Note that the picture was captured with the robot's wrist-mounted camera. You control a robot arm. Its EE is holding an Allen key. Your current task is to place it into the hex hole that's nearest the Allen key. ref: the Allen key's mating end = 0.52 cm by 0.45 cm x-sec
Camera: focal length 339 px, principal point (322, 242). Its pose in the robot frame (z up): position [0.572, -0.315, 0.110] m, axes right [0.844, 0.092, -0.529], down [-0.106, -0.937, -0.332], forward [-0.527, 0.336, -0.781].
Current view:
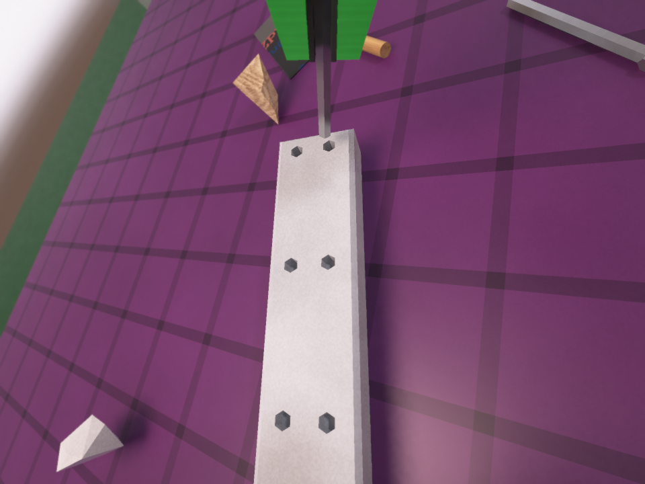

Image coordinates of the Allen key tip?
(324, 133)
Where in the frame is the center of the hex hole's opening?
(329, 145)
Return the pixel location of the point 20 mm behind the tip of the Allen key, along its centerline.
(324, 95)
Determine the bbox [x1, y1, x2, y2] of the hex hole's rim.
[323, 140, 335, 151]
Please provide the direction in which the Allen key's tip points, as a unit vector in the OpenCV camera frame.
[0.02, 0.38, 0.93]
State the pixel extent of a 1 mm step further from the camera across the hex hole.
1.9
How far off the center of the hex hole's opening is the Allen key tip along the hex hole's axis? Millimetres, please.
6.6 mm
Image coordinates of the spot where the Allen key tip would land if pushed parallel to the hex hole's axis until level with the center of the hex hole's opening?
(329, 144)
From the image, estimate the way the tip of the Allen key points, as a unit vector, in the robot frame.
[-0.51, -0.04, -0.86]
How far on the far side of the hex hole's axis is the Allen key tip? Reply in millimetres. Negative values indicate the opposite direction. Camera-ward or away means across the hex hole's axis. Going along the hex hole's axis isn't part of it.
0.8
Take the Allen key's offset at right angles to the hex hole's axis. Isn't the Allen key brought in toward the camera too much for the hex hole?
No
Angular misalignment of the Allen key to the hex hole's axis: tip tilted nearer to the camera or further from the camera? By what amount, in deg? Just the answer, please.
5° further
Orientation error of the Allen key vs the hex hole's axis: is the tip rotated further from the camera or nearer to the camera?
further
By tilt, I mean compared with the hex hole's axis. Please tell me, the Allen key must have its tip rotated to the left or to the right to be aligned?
To the right.
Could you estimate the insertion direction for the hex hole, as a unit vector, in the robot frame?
[-0.27, -0.02, -0.96]
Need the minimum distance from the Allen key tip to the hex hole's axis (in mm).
0.9
